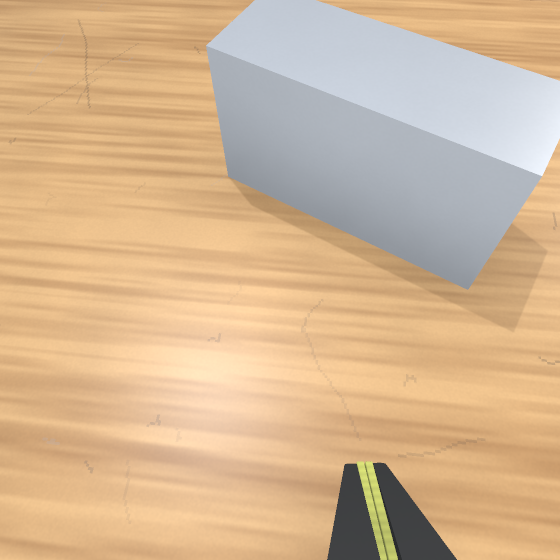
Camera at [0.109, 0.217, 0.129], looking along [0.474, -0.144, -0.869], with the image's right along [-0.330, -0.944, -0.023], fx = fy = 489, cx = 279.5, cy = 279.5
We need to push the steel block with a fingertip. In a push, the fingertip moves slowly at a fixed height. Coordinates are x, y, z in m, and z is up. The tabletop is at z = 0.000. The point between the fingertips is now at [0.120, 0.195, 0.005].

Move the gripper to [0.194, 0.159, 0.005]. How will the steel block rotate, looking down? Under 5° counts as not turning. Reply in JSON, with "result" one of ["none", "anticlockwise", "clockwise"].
{"result": "anticlockwise"}
